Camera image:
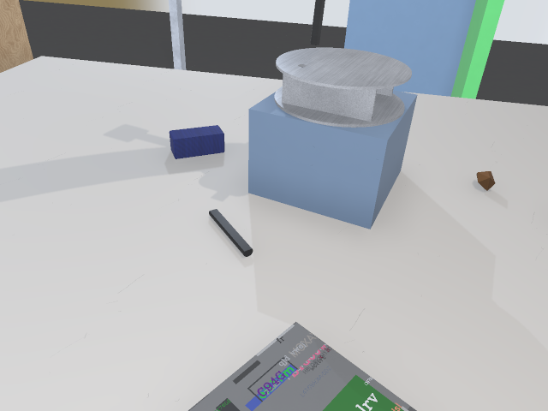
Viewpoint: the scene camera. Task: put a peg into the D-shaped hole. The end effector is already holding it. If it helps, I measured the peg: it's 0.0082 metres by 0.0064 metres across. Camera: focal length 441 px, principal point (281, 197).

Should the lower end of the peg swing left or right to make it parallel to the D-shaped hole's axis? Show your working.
Lower end at (315, 44)
30 mm back along its center line: (320, 3)
If it were straight, that would be at (318, 3)
The difference has a component of 1.9 px right
At about 1.31 px/mm, that's 1.9 / 1.31 = 1.5 mm
Its upper end leans asin(1.5 / 30) = 3° that way, so its lower end points left
So: right
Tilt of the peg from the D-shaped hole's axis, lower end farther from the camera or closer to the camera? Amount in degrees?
closer, 7 degrees
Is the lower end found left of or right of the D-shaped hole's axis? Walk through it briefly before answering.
Lower end at (315, 44), D-shaped hole at (302, 65)
Gap along the axis ≈ 20.1 mm
Pushed straight in, it lands at (312, 69)
Its miss has a component of 10.4 px right
Scale that way ≈ 1.21 px/mm
Offset = 10.4 / 1.21 = 8.6 mm
So: right
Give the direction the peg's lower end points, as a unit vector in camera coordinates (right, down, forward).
[-0.10, 0.90, 0.43]
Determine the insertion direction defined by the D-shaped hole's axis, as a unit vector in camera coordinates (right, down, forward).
[-0.05, 0.84, 0.54]
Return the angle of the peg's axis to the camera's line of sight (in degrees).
84 degrees
